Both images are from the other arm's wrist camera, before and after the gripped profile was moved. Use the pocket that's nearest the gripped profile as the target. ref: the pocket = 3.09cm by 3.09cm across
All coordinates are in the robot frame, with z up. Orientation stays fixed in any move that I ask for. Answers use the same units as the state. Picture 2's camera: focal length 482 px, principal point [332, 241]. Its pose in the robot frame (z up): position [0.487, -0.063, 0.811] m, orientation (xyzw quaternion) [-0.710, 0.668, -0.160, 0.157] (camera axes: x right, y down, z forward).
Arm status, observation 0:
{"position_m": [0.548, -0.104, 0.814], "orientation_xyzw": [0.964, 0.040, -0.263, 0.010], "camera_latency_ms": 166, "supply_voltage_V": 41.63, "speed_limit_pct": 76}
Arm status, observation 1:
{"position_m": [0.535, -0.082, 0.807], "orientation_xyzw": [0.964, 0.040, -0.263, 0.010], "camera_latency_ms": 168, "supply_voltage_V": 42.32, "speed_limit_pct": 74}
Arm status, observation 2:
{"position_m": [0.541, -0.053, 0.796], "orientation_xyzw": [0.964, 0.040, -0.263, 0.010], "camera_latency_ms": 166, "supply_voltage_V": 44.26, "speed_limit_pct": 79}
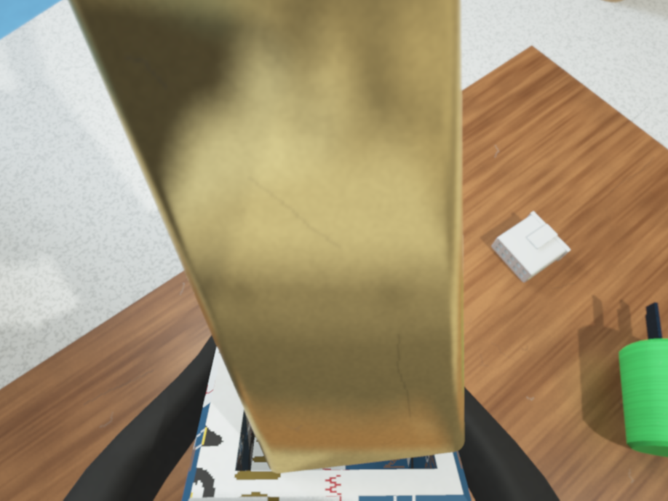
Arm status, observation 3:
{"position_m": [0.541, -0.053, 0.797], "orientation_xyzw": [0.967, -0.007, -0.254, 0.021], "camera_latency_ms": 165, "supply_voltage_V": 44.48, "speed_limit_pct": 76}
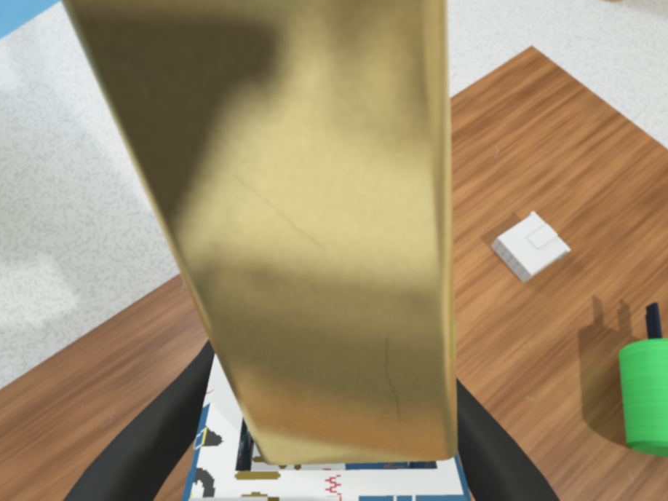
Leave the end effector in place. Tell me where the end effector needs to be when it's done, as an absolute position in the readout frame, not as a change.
[0.541, -0.053, 0.797]
